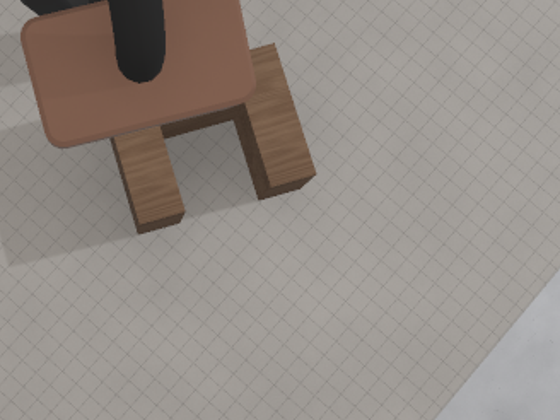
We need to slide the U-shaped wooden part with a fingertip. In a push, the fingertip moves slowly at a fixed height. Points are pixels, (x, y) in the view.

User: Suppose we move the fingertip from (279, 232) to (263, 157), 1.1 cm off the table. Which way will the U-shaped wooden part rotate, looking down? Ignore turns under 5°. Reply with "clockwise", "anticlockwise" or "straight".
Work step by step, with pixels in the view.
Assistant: In the view, it goes mostly up.
The center of mass is at (201, 132).
The push's line passes right of the center of mass.
Pushing up, right of the center of mass, turns it counterclockwise.
Answer: anticlockwise
